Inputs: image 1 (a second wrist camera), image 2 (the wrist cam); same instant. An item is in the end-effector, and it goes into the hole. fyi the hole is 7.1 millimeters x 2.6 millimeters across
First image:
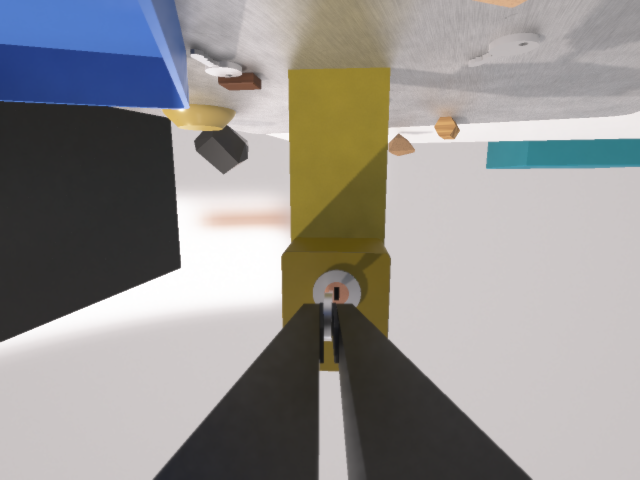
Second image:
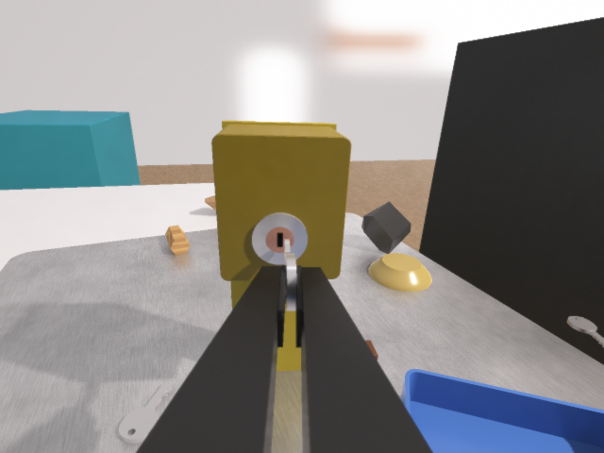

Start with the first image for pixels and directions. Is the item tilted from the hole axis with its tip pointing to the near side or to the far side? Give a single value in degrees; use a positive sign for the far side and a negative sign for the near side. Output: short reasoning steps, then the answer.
If it were straight, the item would be seen about 20° from end-on
It's seen about 17° from end-on
Its rear end leans 20 - 17 = 3° to the near side, so its tip points to the far side
=> 3
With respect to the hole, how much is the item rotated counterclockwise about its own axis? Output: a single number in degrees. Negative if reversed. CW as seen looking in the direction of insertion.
0
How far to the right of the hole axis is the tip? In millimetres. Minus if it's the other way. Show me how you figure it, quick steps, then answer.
Tip at (331, 295), hole at (336, 293)
Gap along the axis ≈ 2.4 mm
Pushed straight in, it lands at (331, 293)
Its miss has a component of 5.2 px left
Scale that way ≈ 1.94 px/mm
Offset = 5.2 / 1.94 = 2.7 mm
=> -2.7
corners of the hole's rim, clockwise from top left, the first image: (334, 287), (339, 287), (339, 300), (334, 300)
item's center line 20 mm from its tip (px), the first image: (329, 308)
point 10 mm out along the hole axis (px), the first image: (336, 300)
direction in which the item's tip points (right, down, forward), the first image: [0.07, -0.14, 0.99]
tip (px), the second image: (286, 242)
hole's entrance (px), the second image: (279, 240)
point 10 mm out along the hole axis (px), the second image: (280, 250)
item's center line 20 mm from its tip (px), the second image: (288, 266)
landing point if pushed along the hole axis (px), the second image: (286, 240)
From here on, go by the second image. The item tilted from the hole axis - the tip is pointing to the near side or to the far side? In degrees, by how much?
2° to the near side
